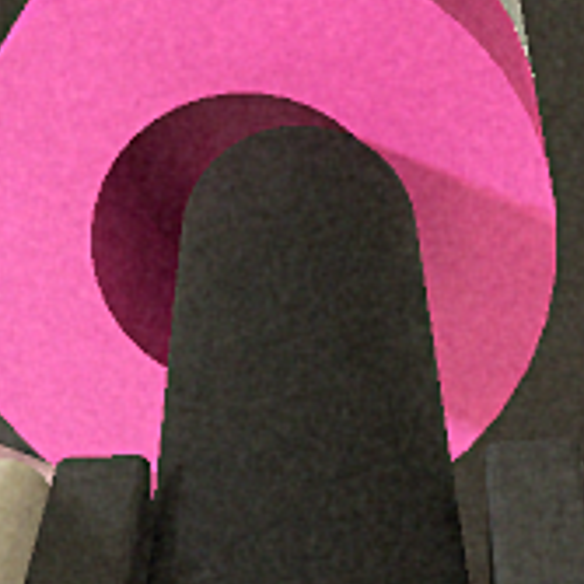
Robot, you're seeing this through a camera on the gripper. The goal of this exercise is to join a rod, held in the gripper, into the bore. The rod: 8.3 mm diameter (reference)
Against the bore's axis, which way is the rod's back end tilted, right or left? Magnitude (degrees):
right, 3 deg
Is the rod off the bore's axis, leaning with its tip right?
no
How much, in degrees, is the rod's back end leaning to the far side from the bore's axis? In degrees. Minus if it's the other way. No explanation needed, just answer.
1
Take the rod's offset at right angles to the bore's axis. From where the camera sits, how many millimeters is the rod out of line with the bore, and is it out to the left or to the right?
2 mm, to the right
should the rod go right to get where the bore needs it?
no
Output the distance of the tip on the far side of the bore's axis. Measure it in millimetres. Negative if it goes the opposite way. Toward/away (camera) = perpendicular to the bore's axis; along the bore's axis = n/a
-1
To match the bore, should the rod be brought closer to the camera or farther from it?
Farther
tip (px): (299, 237)
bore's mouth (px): (246, 243)
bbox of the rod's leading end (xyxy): [181, 125, 416, 347]
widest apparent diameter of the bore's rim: 312 px
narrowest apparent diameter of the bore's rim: 296 px
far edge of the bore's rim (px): (223, 388)
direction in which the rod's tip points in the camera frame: [-0.03, -0.22, 0.97]
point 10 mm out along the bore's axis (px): (226, 345)
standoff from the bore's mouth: 0 mm
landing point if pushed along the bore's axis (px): (299, 234)
